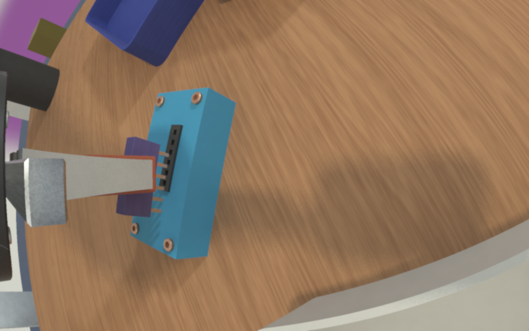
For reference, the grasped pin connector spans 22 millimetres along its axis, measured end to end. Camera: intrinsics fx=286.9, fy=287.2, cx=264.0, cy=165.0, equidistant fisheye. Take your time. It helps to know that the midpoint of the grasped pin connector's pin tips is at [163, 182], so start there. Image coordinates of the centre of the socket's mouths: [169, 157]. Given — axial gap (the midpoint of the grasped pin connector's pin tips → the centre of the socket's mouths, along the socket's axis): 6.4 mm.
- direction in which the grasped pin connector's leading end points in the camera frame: [0.48, 0.19, 0.86]
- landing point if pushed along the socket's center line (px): [174, 184]
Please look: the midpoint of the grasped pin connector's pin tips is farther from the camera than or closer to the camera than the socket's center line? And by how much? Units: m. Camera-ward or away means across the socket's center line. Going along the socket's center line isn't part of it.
0.0081 m closer
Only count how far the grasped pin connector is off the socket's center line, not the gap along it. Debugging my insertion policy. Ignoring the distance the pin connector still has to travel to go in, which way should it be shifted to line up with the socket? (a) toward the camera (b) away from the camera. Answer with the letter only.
b
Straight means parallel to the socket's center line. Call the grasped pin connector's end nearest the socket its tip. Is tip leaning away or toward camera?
away
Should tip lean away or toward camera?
toward
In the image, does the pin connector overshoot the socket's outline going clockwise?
No.
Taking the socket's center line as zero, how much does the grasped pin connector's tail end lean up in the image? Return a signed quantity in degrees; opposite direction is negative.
1
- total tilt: 3 degrees
